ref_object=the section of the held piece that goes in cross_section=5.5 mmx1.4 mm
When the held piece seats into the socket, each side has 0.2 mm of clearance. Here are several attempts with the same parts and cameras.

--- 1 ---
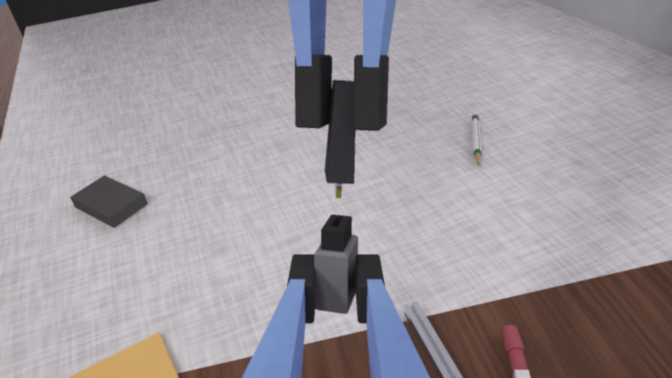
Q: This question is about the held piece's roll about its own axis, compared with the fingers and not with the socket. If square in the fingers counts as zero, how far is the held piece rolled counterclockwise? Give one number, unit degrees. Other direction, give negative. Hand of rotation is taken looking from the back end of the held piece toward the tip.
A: +18
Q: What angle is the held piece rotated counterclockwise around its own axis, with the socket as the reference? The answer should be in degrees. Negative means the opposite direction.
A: +18
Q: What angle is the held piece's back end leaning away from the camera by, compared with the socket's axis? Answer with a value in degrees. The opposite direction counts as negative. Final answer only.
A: +3
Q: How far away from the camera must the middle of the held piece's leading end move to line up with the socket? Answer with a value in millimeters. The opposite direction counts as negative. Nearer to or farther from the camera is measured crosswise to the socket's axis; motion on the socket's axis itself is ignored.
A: -1.2
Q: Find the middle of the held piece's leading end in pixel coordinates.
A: (337, 195)
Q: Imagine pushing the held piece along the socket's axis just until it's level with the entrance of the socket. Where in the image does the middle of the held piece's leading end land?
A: (337, 220)

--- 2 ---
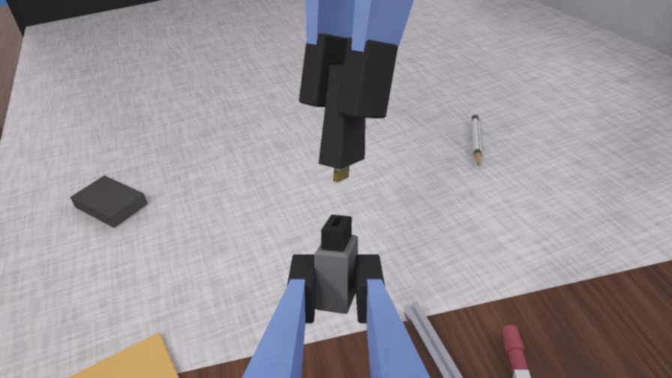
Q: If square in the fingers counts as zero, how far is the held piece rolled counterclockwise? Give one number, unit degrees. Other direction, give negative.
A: +13
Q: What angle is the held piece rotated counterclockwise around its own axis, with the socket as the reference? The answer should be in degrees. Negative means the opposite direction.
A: -19
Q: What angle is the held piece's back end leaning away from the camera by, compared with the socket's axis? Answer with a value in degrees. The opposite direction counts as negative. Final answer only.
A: 0
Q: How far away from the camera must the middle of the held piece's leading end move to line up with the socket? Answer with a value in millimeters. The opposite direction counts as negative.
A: -1.9
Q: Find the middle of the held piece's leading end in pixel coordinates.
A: (341, 179)
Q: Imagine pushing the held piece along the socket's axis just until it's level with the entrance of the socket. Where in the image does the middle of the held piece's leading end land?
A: (341, 218)

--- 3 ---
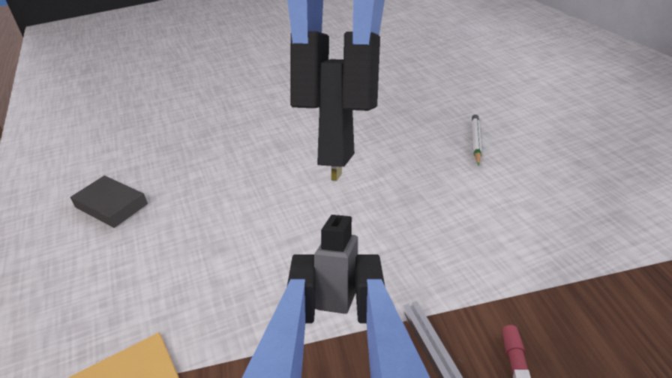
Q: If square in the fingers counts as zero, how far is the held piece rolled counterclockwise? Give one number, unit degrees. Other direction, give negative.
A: 0
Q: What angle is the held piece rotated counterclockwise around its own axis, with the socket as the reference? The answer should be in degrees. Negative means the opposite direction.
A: 0
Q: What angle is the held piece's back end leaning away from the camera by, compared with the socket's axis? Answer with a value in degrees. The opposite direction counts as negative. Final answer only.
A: 0
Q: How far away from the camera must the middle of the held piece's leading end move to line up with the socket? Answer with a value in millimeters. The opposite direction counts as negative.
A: 0.0
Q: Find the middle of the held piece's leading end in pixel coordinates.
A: (336, 177)
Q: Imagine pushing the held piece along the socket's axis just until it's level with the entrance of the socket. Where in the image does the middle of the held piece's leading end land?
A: (336, 221)
